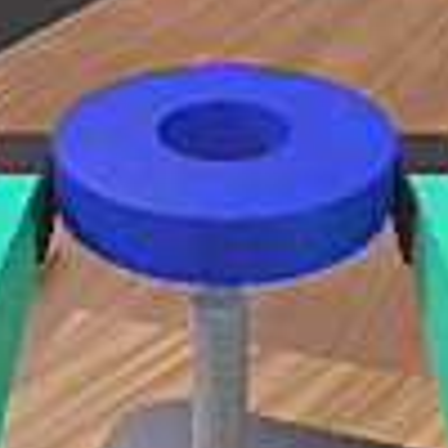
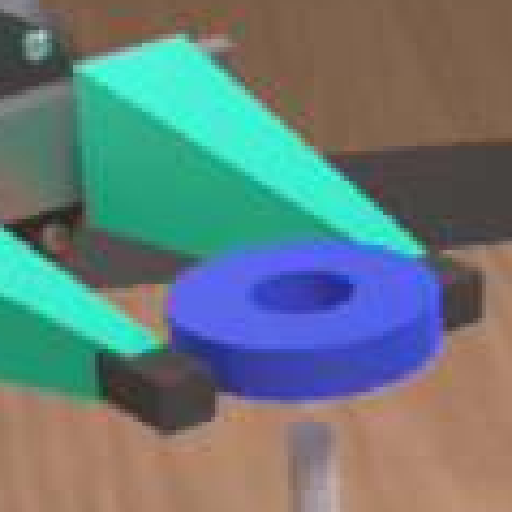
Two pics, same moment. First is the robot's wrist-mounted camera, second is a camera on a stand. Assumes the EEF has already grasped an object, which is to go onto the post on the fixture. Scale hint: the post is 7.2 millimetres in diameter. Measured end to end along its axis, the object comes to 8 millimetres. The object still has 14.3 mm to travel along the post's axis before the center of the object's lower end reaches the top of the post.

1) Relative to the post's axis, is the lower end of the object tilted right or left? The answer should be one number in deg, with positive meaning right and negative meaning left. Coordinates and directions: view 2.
0
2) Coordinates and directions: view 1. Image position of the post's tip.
(220, 295)
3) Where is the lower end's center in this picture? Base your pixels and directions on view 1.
(223, 191)
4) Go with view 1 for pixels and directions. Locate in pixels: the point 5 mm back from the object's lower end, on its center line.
(224, 154)
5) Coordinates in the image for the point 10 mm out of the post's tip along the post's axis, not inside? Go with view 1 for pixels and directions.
(220, 226)
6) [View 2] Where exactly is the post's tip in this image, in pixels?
(309, 429)
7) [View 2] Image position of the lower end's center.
(304, 343)
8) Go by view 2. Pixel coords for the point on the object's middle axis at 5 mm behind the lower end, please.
(302, 312)
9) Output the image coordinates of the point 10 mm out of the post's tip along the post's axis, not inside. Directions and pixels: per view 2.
(305, 368)
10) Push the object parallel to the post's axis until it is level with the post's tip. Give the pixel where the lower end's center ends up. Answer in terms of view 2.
(310, 432)
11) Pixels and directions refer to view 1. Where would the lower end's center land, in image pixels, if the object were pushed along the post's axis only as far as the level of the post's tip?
(223, 291)
